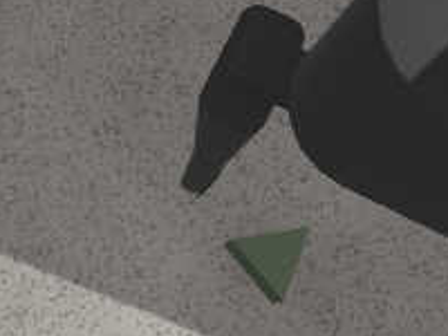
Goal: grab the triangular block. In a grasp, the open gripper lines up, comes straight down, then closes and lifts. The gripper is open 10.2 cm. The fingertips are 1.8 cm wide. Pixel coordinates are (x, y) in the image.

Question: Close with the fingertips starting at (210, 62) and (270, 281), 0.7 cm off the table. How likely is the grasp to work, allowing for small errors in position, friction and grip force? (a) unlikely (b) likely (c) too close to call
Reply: a
